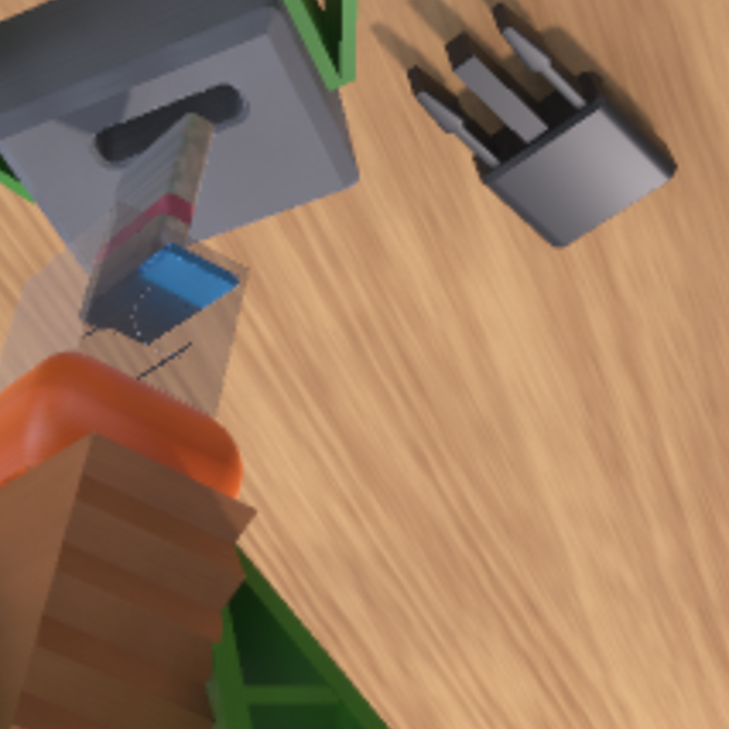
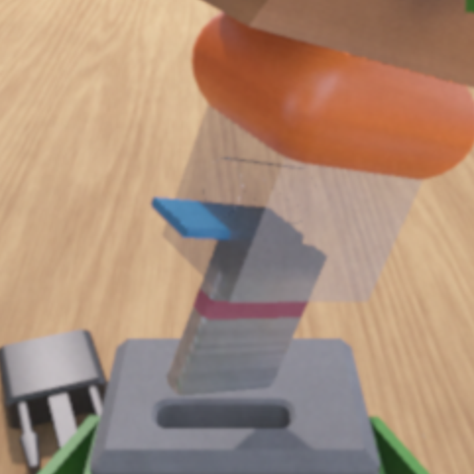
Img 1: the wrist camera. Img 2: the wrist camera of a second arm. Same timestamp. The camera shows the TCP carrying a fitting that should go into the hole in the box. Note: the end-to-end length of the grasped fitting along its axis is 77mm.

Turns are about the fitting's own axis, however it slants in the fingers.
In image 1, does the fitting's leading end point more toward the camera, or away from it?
Away
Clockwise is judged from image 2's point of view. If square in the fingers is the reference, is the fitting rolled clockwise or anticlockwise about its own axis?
Clockwise
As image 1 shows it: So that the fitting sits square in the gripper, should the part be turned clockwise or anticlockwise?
Anticlockwise
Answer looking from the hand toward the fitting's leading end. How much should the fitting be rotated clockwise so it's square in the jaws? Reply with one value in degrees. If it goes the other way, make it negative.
-27
